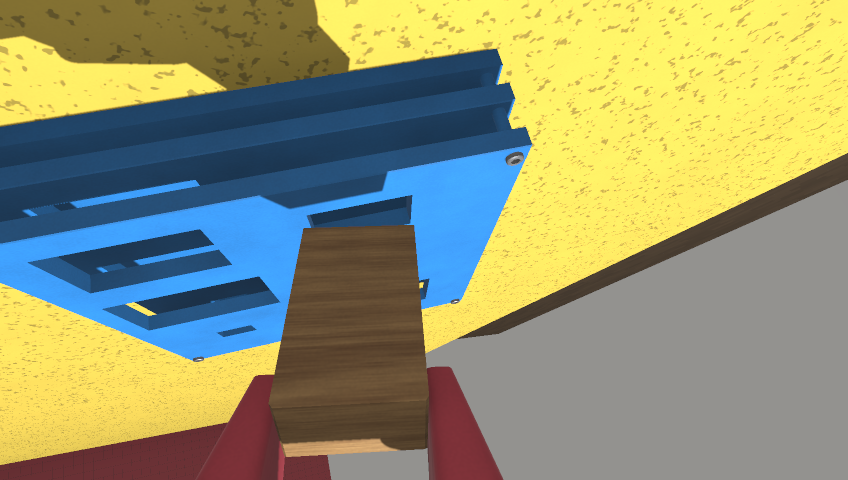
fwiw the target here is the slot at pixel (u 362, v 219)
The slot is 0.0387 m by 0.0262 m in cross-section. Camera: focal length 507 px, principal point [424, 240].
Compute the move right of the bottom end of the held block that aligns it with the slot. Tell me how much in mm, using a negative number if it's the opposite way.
3

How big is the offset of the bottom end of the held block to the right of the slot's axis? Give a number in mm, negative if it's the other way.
-3

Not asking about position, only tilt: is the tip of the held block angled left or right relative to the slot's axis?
right

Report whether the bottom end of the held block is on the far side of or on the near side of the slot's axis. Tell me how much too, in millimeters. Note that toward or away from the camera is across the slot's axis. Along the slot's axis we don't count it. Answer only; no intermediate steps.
near side, 29 mm

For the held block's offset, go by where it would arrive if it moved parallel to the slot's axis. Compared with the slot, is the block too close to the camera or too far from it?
Too close

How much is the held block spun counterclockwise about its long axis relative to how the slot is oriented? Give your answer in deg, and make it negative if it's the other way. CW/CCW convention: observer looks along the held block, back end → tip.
-2

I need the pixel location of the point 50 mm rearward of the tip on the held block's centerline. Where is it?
[355, 384]

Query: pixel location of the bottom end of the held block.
[361, 251]

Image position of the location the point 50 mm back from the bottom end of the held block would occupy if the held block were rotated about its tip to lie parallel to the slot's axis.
[395, 414]

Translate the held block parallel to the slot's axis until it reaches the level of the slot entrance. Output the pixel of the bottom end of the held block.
[347, 186]

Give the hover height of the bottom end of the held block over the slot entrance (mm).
24 mm

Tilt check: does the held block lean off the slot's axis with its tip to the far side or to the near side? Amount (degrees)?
far side, 31 deg

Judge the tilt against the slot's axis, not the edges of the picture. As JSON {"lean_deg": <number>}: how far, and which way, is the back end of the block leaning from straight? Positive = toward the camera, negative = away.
{"lean_deg": 31}
